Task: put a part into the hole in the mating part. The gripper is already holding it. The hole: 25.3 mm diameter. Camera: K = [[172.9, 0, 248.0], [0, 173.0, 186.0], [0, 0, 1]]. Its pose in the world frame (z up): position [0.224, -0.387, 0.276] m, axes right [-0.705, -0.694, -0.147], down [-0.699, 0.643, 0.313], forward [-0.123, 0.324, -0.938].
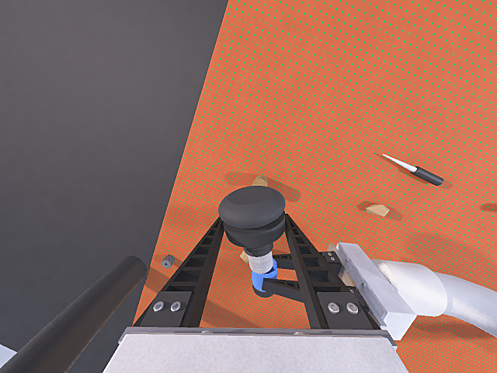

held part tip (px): (261, 264)
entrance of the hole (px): (264, 264)
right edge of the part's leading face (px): (272, 263)
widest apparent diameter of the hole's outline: 23 px
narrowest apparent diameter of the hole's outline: 18 px
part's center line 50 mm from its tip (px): (254, 222)
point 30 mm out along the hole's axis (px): (264, 241)
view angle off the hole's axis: 45°
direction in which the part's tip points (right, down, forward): [0.15, 0.92, 0.35]
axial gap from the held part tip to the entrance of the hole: 13 mm
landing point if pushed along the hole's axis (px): (261, 274)
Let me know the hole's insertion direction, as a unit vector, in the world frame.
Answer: [-0.72, 0.69, -0.05]
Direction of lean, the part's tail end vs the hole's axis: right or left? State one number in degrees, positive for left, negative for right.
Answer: 7
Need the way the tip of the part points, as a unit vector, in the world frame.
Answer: [-0.80, 0.60, -0.06]
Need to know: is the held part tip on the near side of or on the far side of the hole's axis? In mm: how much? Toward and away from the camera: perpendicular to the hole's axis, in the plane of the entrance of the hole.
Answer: near side, 13 mm
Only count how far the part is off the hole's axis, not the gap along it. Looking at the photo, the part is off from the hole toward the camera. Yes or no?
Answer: Yes
